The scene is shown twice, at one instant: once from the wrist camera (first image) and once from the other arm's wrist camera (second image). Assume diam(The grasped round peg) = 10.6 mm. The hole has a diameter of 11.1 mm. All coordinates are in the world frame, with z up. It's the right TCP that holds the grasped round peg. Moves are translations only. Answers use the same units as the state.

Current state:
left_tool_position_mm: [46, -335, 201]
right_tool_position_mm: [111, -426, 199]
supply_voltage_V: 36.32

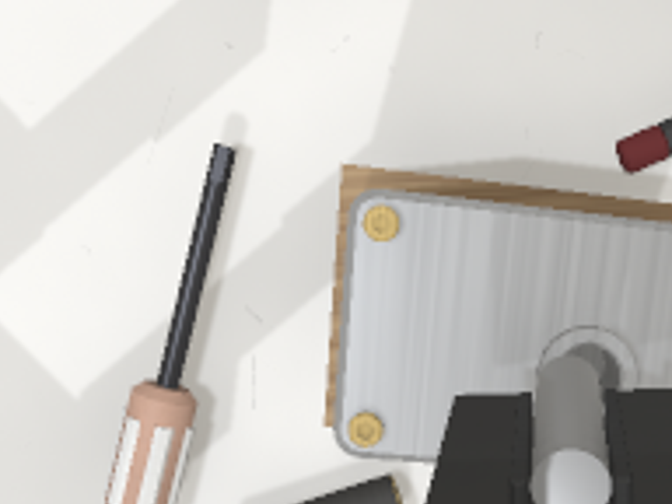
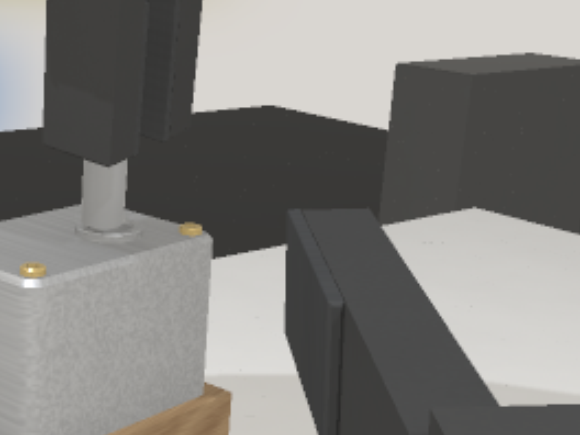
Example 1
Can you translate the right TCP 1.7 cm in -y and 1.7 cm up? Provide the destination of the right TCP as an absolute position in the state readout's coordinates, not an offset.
[111, -443, 216]
